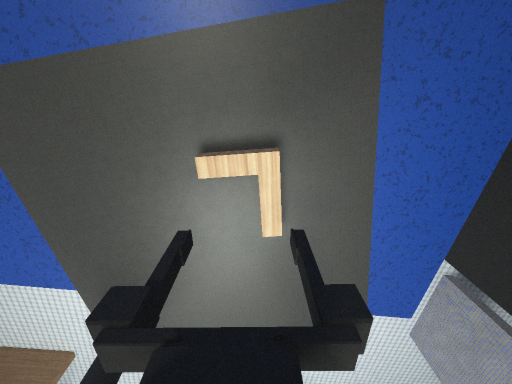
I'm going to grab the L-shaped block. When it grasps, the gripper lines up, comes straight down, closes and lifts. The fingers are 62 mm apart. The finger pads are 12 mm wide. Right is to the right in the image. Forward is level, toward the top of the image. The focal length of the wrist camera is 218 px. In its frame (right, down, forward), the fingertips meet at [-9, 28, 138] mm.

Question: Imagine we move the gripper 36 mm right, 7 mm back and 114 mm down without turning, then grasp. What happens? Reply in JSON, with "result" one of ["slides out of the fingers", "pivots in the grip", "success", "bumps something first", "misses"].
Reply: {"result": "success"}
